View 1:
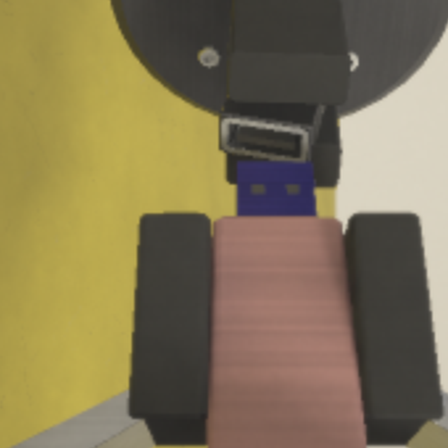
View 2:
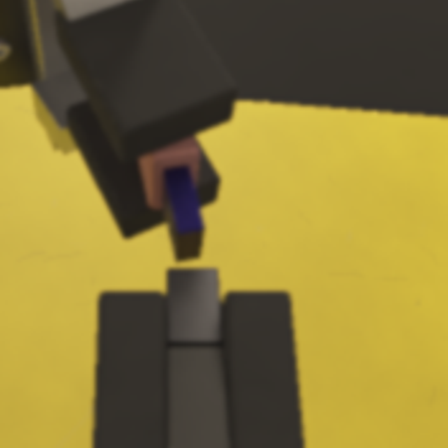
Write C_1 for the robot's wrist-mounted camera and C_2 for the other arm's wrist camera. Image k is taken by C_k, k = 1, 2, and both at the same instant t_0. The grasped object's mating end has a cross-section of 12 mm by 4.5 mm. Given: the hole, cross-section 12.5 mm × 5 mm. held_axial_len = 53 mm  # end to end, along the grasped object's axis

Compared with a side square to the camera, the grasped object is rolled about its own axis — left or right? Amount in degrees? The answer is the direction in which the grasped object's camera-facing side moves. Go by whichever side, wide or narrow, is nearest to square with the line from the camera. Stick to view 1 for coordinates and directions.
Right, 3°

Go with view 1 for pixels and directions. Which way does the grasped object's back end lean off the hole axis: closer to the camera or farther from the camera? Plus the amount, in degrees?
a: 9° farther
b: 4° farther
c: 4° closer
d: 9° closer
a

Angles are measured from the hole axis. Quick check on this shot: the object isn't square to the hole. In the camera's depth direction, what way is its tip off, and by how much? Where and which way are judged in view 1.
Toward the camera, 9°

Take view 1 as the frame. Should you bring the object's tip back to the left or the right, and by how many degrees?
The right, 16°

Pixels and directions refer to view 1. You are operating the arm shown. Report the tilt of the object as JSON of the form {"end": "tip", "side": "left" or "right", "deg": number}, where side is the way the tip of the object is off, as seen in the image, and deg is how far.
{"end": "tip", "side": "left", "deg": 16}

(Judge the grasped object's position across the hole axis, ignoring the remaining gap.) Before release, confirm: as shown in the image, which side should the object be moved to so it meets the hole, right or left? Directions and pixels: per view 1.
Left

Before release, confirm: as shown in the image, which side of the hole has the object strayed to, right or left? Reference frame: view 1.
Right
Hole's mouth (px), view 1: (264, 140)
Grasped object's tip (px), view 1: (273, 169)
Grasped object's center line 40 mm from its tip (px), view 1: (284, 417)
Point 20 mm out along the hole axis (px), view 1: (236, 219)
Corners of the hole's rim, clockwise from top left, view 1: (227, 122), (302, 133), (300, 158), (227, 146)
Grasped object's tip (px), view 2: (190, 247)
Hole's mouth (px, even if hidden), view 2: (190, 295)
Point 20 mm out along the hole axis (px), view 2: (187, 198)
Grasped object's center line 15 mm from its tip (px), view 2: (170, 167)
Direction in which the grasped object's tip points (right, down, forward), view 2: [0.20, 0.84, -0.50]
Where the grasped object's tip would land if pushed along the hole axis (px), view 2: (191, 284)
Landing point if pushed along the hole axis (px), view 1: (282, 143)
